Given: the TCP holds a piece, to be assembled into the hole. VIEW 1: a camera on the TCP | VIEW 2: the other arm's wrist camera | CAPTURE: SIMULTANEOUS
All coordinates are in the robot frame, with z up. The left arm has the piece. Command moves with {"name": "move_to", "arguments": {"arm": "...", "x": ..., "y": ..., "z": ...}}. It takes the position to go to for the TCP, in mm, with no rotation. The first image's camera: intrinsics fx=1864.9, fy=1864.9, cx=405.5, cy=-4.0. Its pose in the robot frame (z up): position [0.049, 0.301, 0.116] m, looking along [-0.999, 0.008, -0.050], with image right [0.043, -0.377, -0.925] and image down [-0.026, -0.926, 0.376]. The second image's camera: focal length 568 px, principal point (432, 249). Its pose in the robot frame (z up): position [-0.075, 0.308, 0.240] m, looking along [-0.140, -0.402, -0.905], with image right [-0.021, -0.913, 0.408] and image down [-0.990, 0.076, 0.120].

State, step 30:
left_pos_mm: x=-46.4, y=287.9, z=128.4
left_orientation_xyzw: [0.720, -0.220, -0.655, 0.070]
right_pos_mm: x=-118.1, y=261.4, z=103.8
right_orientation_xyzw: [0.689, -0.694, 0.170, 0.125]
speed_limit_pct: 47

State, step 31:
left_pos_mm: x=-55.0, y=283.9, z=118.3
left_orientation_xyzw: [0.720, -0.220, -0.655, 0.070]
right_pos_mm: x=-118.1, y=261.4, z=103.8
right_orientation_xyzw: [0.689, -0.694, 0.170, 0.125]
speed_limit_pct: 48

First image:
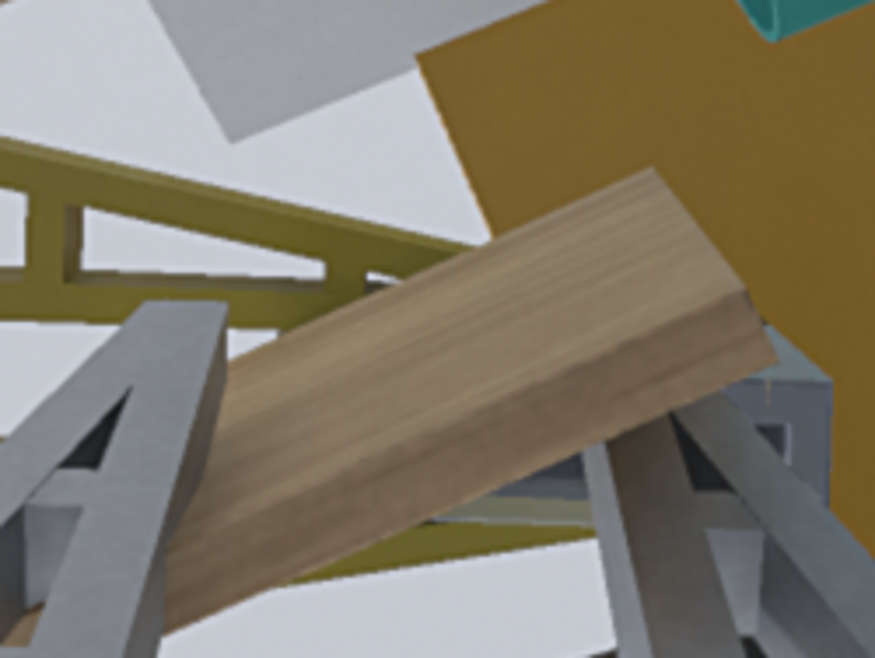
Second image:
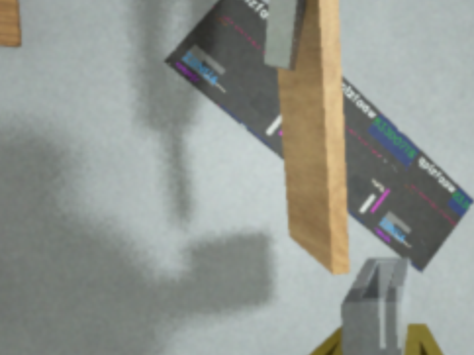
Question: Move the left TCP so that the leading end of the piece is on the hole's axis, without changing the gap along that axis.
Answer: {"name": "move_to", "arguments": {"arm": "left", "x": -54.9, "y": 267.7, "z": 115.6}}
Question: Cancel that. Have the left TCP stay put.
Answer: {"name": "move_to", "arguments": {"arm": "left", "x": -55.0, "y": 283.9, "z": 118.3}}
